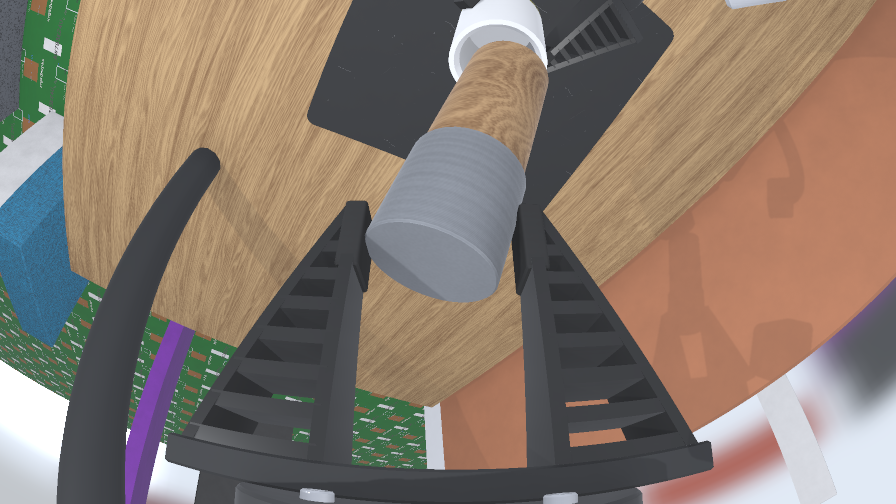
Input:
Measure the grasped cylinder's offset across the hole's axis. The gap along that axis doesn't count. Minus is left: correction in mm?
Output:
-4 mm

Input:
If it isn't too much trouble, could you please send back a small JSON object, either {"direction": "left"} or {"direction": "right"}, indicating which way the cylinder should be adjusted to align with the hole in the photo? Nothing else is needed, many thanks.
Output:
{"direction": "left"}

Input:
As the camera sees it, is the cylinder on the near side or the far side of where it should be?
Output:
the near side

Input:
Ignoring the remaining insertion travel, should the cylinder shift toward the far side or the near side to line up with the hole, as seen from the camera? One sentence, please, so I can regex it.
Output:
It should shift toward the far side.

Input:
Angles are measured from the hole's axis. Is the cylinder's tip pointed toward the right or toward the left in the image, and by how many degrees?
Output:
Toward the right, 11°
